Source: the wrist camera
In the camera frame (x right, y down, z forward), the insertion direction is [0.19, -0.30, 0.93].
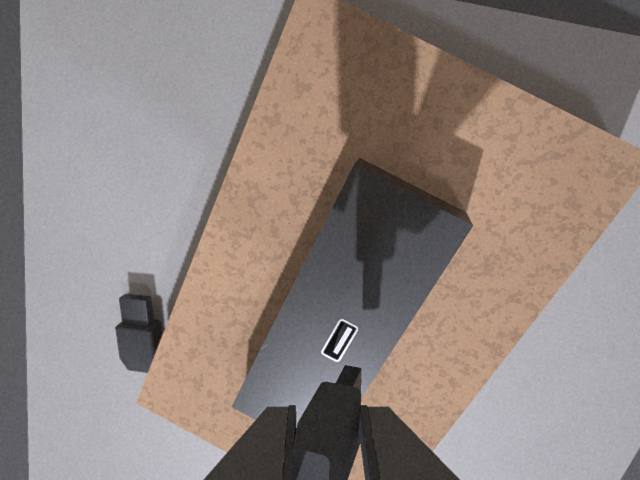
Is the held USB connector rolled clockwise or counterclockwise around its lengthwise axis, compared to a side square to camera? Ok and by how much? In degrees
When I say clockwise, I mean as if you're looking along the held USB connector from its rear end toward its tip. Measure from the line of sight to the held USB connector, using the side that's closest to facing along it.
20° counterclockwise
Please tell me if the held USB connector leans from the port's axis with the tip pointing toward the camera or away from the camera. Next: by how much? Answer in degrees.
3° away
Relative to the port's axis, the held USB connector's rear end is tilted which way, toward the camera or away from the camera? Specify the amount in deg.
3° toward
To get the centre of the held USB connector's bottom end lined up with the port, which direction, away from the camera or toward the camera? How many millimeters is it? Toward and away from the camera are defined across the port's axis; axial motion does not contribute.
3 mm toward
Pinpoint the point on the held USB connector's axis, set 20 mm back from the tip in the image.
[330, 436]
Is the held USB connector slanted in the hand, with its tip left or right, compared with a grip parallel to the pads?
right
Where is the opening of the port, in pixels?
[339, 340]
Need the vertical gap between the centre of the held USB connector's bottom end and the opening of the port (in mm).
16
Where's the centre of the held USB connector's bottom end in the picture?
[352, 386]
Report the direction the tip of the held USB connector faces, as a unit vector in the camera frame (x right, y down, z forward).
[0.32, -0.23, 0.92]
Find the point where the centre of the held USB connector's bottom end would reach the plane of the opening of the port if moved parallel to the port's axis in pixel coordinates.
[358, 353]
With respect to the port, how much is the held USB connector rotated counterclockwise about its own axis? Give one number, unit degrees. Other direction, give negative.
26
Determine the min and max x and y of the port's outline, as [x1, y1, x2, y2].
[322, 319, 357, 360]
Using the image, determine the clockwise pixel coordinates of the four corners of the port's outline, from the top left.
[341, 319], [357, 328], [337, 360], [322, 352]
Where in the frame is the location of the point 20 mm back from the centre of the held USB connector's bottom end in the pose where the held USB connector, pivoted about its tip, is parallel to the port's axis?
[342, 443]
